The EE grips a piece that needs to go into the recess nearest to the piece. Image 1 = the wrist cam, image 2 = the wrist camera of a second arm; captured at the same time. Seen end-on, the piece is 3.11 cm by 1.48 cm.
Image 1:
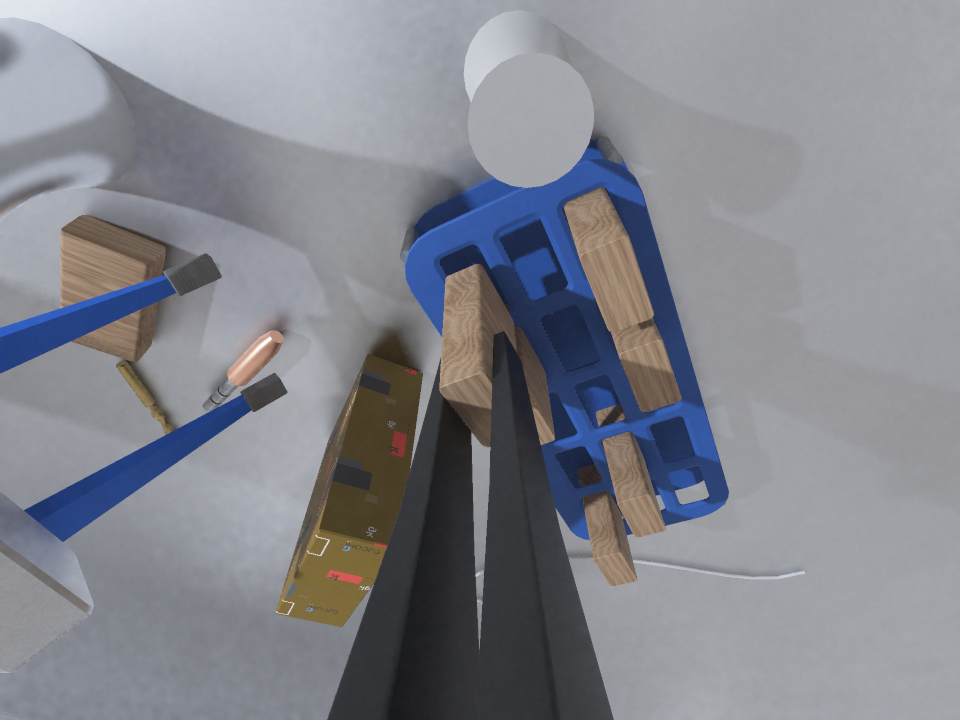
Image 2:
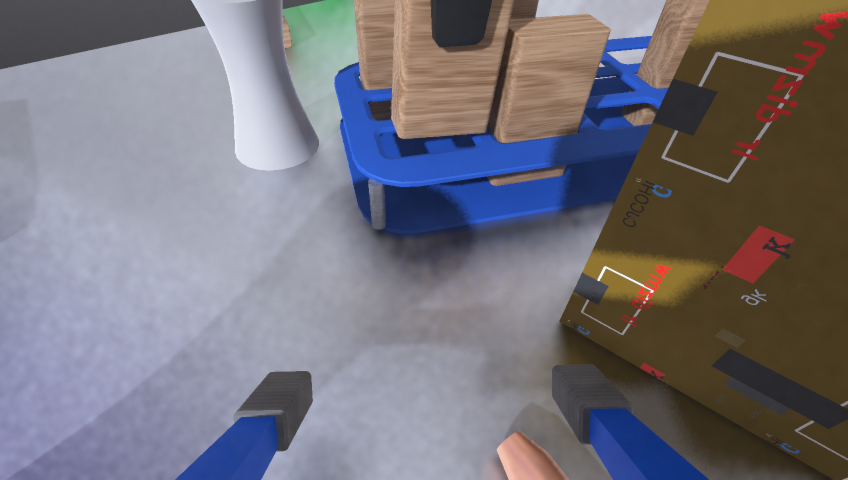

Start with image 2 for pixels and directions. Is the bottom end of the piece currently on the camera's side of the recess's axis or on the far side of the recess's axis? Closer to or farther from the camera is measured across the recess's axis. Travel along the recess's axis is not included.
Far side
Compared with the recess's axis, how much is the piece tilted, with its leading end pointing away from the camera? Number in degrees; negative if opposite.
-1
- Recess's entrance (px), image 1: [476, 287]
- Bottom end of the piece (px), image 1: [480, 301]
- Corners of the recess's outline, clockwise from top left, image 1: [436, 261], [476, 243], [512, 311], [475, 326]
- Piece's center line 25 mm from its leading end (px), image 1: [482, 345]
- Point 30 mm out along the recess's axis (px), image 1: [475, 334]
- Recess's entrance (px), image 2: [427, 137]
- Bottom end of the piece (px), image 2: [438, 124]
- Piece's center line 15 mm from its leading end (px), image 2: [443, 83]
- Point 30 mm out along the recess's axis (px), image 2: [430, 51]
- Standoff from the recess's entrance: 4.5 mm
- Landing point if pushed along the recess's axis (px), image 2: [437, 136]
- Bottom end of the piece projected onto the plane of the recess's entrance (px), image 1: [480, 294]
